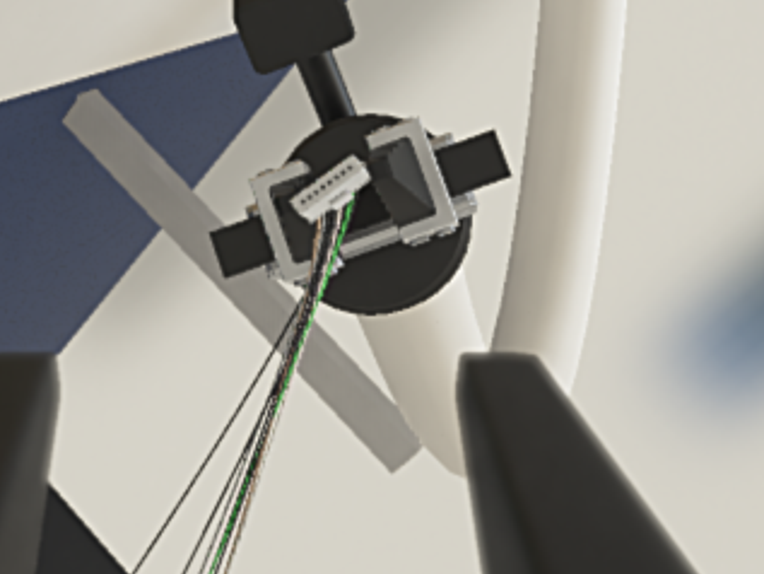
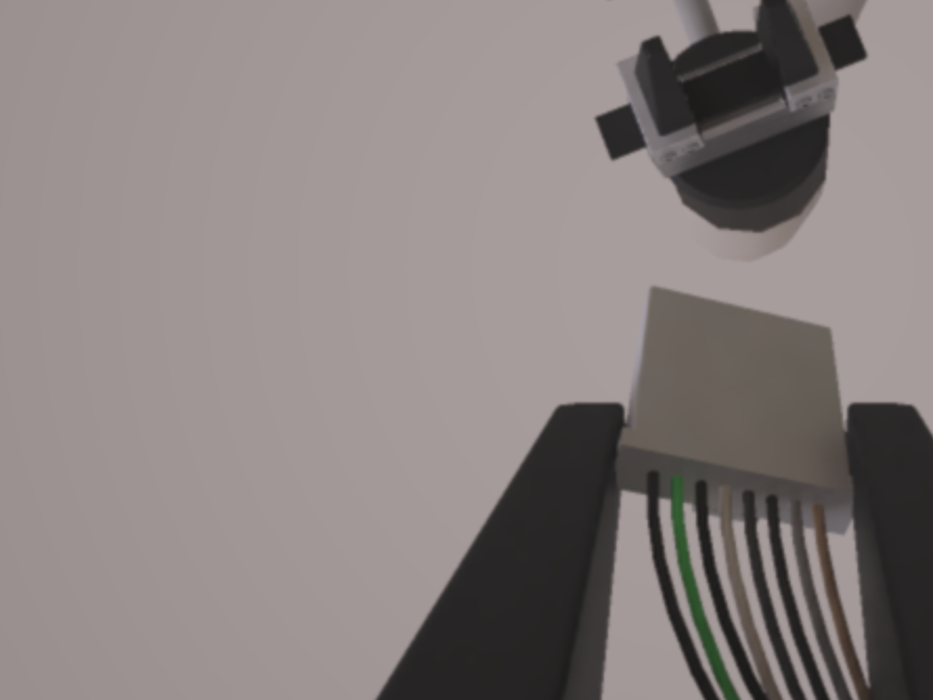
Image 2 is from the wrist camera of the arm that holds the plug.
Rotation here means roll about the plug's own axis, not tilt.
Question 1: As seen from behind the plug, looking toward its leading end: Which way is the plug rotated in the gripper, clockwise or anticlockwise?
Clockwise
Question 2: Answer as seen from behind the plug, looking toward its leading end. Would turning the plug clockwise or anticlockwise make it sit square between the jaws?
Anticlockwise
